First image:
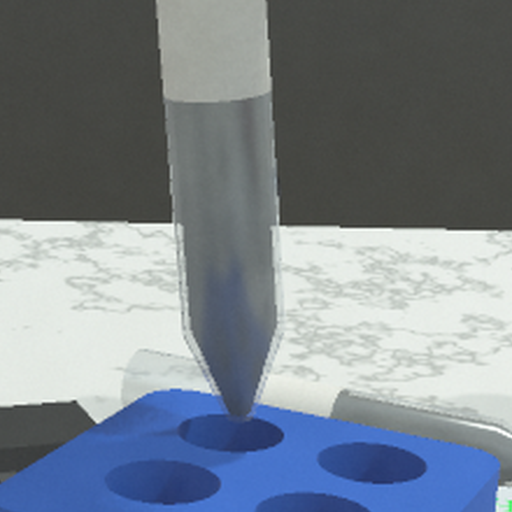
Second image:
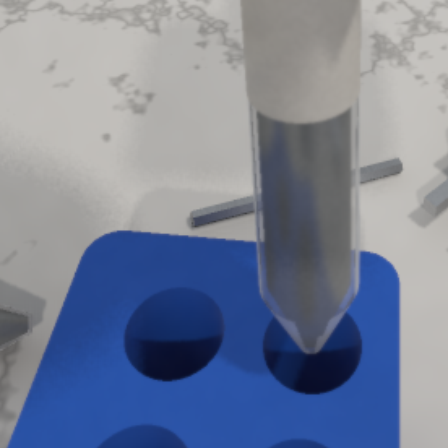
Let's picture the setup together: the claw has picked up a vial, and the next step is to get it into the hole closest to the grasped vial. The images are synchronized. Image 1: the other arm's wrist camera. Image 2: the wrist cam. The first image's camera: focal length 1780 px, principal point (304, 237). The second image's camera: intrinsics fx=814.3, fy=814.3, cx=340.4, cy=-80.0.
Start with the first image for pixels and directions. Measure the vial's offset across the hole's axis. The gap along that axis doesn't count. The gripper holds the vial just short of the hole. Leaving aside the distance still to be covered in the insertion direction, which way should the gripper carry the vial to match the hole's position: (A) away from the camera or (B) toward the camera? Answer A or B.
A
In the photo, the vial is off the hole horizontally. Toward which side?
The right side
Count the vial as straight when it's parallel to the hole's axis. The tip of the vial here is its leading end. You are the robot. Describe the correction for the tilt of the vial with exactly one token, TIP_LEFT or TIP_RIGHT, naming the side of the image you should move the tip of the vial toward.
TIP_LEFT
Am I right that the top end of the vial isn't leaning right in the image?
Yes
